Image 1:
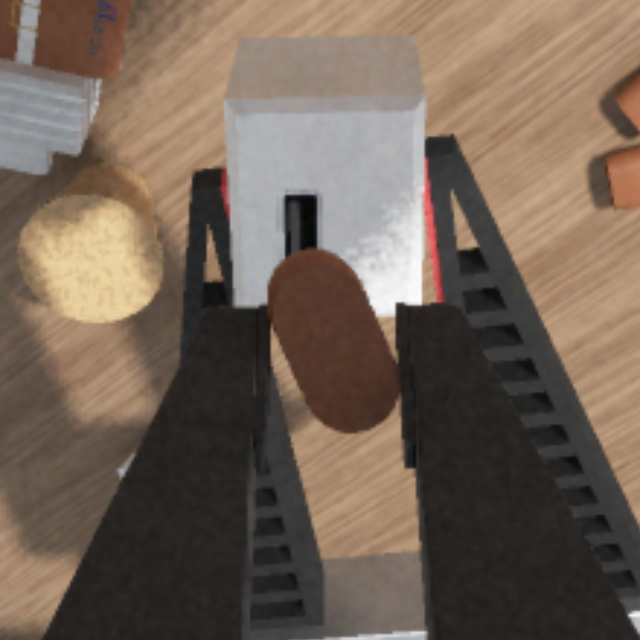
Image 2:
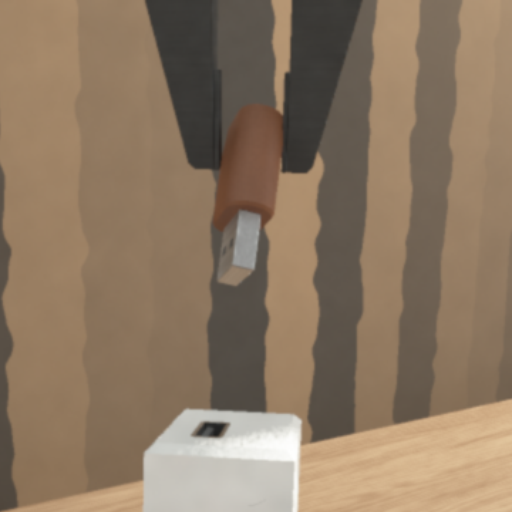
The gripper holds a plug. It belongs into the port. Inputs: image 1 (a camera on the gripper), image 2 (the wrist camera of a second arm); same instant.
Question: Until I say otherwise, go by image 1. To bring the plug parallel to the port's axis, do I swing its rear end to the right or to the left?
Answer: Left

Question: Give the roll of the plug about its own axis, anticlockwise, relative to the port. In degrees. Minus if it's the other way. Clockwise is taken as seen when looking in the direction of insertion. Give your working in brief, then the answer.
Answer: Across its tip, its midline runs from x=306, y=323 to x=339, y=308
Matched to the port, that would run from x=304, y=316 to x=341, y=315
So it's rolled about 22° anticlockwise
Answer: 22

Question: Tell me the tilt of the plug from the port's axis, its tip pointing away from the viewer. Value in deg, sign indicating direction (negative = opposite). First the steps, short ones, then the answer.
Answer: If it were straight, the plug would be seen about 26° from end-on
It's seen about 6° from end-on
Its rear end leans 26 - 6 = 20° toward the viewer, so its tip points away from the viewer
Answer: 20

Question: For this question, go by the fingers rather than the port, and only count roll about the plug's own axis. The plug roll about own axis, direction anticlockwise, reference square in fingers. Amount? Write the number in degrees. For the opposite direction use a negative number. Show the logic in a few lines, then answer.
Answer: Across its tip, its midline runs from x=306, y=323 to x=339, y=308
Square in the fingers, that would run from x=304, y=316 to x=341, y=315
So it's rolled about 22° anticlockwise
Answer: 22

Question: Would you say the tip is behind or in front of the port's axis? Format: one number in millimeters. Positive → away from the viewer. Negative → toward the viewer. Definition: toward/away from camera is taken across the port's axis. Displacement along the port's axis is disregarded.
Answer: -2.4

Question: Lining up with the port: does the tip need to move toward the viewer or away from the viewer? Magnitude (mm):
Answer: 2.4 mm away
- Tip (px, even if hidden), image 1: x=322, y=316
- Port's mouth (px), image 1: x=300, y=234
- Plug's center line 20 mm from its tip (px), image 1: x=330, y=334
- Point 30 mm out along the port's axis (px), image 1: x=294, y=327
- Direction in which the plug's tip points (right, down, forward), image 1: [0.01, -0.12, 0.99]
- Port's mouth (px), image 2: x=211, y=429
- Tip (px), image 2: x=234, y=276
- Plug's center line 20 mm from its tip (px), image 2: x=246, y=185
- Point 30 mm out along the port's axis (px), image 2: x=215, y=282
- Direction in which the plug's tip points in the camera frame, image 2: [-0.11, 0.97, -0.23]
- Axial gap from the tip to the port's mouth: 31.2 mm
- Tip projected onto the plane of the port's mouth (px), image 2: x=230, y=427
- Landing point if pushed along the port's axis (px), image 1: x=325, y=220

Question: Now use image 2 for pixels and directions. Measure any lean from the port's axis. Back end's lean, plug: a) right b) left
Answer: a

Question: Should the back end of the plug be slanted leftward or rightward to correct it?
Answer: It should be slanted leftward.

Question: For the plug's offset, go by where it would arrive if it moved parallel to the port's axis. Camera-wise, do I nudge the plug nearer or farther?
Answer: nearer

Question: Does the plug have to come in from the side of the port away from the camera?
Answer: Yes
